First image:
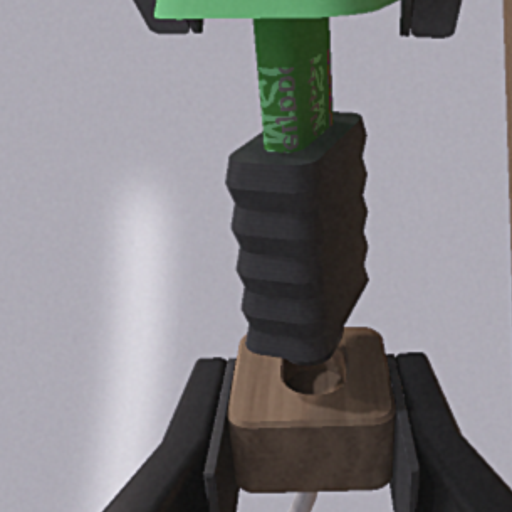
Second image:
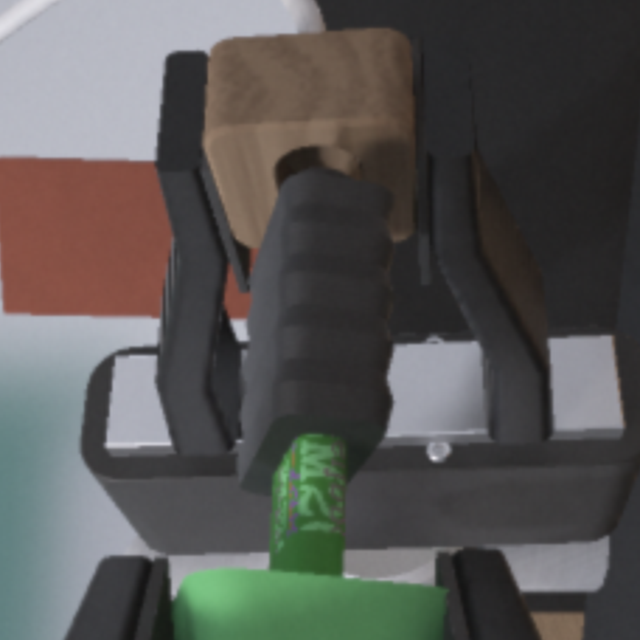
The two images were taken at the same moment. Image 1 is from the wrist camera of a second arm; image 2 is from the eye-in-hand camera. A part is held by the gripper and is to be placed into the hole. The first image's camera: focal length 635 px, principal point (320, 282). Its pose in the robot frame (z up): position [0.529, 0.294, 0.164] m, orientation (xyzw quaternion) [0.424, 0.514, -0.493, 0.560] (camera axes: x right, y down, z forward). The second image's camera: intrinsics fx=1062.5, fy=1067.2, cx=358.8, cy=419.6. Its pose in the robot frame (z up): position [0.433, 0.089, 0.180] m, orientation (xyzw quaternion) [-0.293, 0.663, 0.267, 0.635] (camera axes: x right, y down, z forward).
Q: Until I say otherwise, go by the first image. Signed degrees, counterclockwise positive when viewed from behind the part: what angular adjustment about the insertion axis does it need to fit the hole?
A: +19.7

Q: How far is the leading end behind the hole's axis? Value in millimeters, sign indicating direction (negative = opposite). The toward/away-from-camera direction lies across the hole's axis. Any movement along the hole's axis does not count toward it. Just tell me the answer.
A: 1.9

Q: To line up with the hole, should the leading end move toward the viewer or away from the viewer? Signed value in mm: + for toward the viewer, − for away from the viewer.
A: 1.9

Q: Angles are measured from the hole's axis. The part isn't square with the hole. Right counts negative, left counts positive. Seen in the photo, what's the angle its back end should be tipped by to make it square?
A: -1.6°
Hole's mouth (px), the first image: (314, 364)
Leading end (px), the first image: (314, 343)
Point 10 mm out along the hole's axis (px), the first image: (313, 319)
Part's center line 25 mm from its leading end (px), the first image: (306, 221)
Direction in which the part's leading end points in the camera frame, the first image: [0.05, 0.87, 0.48]
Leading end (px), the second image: (318, 198)
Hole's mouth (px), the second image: (320, 185)
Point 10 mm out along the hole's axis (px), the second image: (320, 244)
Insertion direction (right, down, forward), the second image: [-0.01, -0.92, 0.40]
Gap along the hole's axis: 3.5 mm
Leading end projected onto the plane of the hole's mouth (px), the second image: (319, 177)
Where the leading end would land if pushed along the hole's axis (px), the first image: (314, 358)

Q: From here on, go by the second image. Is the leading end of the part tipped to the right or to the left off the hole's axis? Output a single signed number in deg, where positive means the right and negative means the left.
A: 1.6

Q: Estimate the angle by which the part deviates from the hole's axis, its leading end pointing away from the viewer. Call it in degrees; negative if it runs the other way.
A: -0.3

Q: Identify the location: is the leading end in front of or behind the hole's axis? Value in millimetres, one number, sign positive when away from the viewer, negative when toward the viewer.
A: -1.9

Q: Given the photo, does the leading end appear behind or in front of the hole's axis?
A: In front
